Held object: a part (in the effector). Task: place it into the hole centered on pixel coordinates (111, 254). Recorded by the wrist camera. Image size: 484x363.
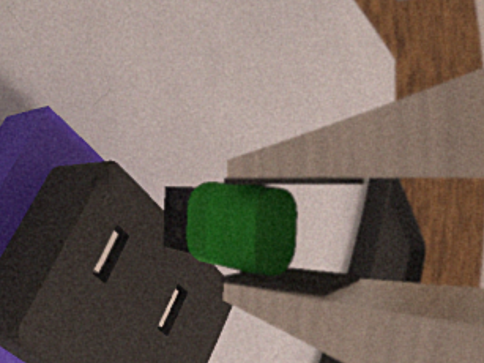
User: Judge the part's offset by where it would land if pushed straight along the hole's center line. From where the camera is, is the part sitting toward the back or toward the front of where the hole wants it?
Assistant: back
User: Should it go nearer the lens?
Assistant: Yes
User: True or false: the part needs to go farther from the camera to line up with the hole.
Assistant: False
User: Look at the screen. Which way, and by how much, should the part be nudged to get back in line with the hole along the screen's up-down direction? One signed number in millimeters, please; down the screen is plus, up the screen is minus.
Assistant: +8.3 mm
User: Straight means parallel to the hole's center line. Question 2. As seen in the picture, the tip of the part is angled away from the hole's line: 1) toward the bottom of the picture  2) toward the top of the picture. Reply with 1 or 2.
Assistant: 2
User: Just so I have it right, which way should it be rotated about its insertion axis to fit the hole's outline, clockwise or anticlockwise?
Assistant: Clockwise
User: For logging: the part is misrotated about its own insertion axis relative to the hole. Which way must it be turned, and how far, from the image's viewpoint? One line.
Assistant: clockwise 36.4 degrees
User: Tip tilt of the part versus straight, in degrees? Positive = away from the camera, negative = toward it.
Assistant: +15.1°
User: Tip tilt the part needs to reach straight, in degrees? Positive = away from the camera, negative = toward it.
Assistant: -15.1°
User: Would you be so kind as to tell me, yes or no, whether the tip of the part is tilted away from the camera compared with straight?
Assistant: Yes
